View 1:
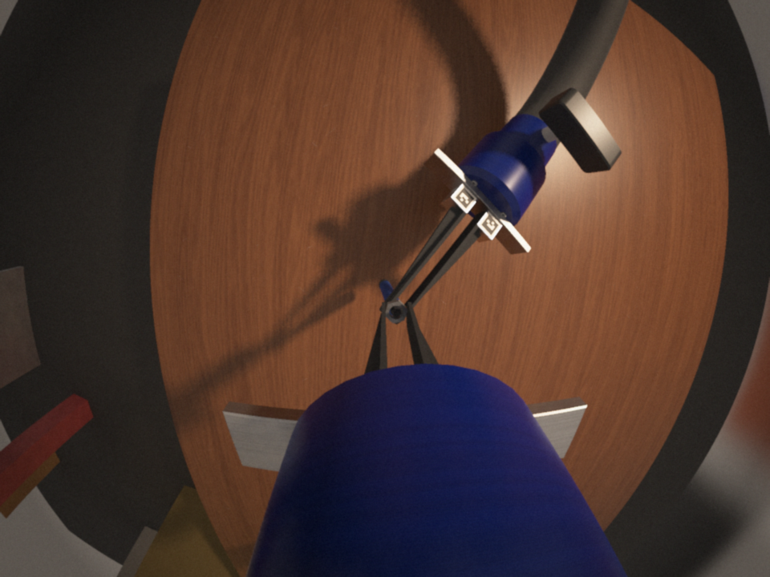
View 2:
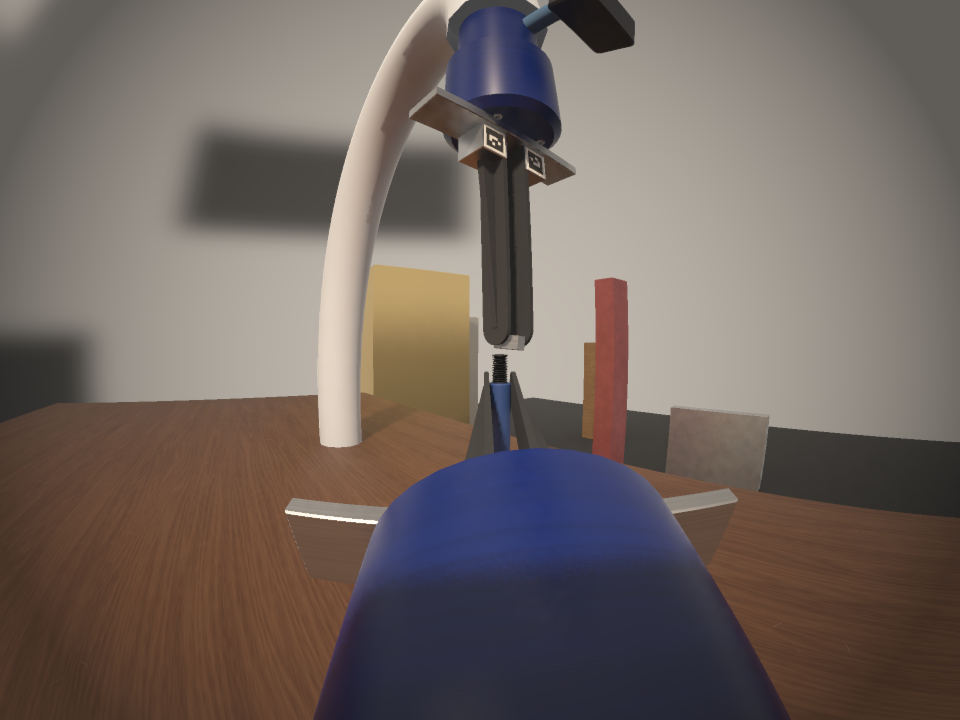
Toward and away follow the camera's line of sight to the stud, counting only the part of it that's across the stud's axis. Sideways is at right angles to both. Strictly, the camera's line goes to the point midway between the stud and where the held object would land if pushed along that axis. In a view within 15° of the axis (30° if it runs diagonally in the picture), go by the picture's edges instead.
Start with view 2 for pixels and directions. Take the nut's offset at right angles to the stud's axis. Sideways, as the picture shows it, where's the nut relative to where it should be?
Too far right
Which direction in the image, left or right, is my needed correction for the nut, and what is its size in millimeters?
Left, 4.3 mm
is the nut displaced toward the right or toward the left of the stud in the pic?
toward the right
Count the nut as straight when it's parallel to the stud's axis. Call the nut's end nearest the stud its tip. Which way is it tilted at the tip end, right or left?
left
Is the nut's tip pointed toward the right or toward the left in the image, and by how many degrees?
Toward the left, 5°
